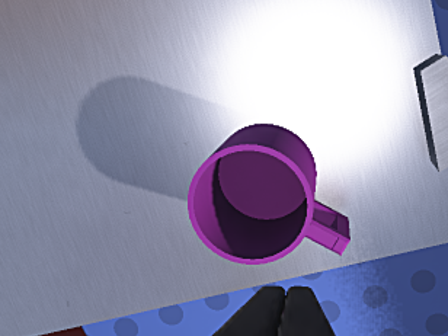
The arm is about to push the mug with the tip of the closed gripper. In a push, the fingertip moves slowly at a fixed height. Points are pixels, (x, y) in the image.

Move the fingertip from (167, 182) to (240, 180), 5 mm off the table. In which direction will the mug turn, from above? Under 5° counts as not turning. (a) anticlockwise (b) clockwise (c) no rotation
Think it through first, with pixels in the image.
In the image, it goes mostly right.
The center of mass is at (268, 190). Projected to the push's height, it's at (272, 179).
The push's line passes through the center of mass.
Pushing right, through the center of mass, slides it with almost no turn.
Answer: c
